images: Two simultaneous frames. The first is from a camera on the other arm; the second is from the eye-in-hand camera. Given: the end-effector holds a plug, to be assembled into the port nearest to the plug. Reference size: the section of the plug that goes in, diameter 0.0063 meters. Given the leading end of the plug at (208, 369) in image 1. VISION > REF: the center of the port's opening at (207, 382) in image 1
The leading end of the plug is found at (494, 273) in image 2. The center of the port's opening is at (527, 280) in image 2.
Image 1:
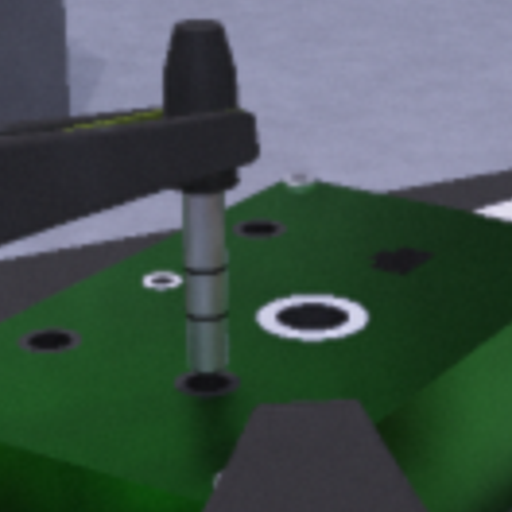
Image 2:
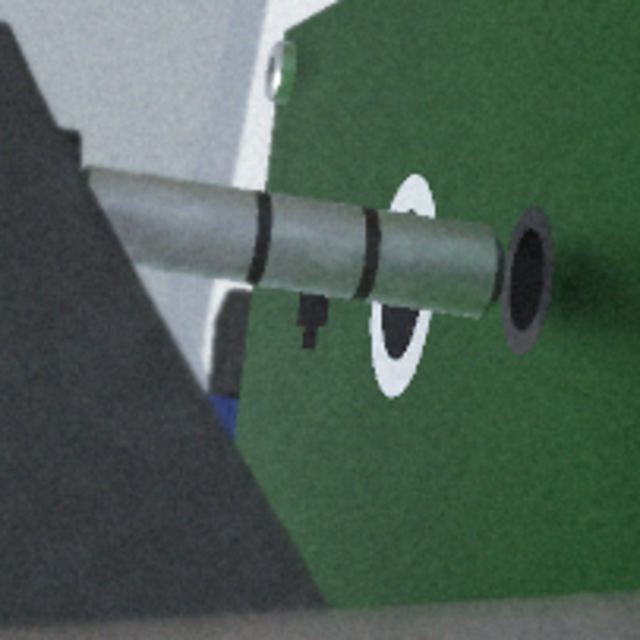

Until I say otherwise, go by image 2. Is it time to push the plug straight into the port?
Yes. It's lined up and straight, so push it straight in.
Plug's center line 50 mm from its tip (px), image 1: (199, 50)
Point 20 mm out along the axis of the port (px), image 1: (204, 261)
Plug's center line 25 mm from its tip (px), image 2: (139, 220)
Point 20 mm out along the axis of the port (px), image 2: (244, 234)
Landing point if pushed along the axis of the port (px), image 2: (526, 278)
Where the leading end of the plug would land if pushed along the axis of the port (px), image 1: (208, 382)
